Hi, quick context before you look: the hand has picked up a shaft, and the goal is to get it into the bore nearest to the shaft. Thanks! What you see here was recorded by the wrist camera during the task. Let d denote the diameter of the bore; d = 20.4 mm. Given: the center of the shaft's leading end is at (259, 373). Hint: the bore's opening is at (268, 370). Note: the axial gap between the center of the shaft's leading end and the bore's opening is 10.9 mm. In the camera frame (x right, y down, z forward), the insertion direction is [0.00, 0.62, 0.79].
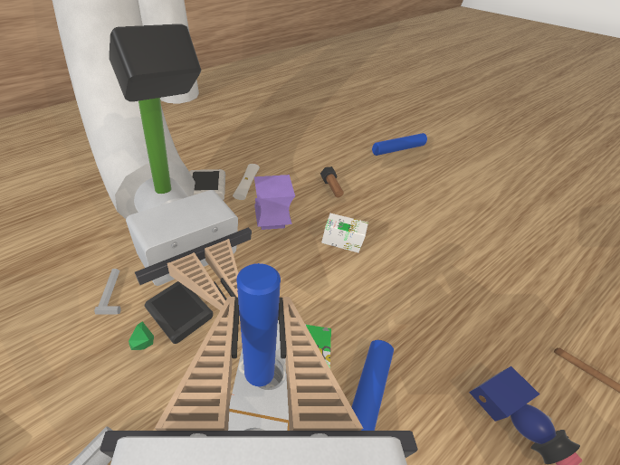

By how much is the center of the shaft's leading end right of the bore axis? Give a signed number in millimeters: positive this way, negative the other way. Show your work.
Tip at (259, 373), bore at (268, 370)
Gap along the axis ≈ 10.9 mm
Pushed straight in, it lands at (259, 379)
Its miss has a component of 8.6 px left
Scale that way ≈ 1.56 px/mm
Offset = 8.6 / 1.56 = 5.5 mm
Final answer: -5.5

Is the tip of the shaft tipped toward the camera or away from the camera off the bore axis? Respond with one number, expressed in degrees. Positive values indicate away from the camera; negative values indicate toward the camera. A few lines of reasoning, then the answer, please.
If it were straight, the shaft would be seen about 19° from end-on
It's seen about 26° from end-on
Its upper end leans 26 - 19 = 7° away from the camera, so its tip points toward the camera
Final answer: -7

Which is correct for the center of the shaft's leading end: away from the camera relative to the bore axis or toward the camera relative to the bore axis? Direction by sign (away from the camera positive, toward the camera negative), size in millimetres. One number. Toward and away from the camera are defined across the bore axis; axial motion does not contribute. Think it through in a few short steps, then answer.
Tip at (259, 373), bore at (268, 370)
Gap along the axis ≈ 10.9 mm
Pushed straight in, it lands at (259, 379)
Its miss has a component of 8.9 px toward the camera
Scale that way ≈ 1.57 px/mm
Offset = 8.9 / 1.57 = 5.7 mm
Final answer: -5.7

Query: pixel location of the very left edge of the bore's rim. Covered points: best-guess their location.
(252, 369)

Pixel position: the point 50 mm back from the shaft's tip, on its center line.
(258, 324)

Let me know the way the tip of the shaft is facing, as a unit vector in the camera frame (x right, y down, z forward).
[0.00, 0.72, 0.70]

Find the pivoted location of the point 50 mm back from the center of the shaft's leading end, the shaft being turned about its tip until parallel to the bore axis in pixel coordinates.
(259, 336)
